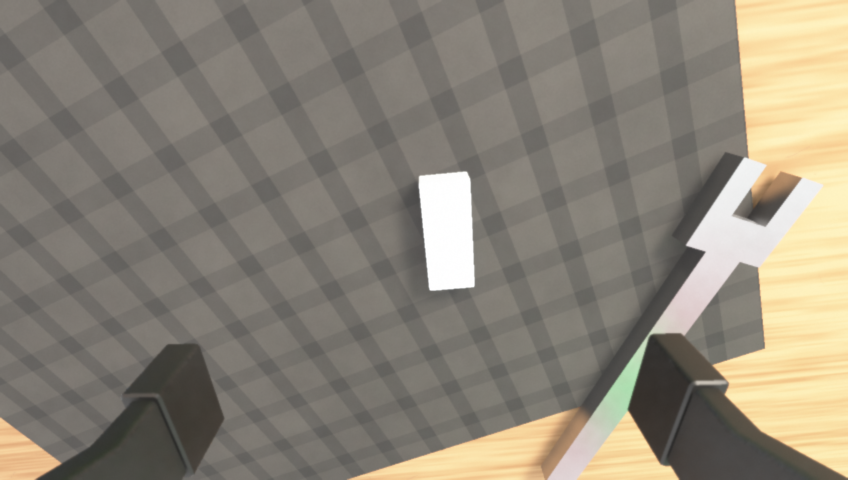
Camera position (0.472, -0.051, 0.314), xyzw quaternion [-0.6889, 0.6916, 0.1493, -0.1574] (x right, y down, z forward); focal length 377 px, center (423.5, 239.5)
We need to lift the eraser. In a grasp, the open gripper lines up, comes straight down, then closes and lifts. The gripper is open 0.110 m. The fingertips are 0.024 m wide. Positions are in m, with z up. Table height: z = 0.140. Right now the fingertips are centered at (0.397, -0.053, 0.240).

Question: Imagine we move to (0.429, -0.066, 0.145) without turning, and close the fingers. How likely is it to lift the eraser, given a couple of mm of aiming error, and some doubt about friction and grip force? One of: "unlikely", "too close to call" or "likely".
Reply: likely
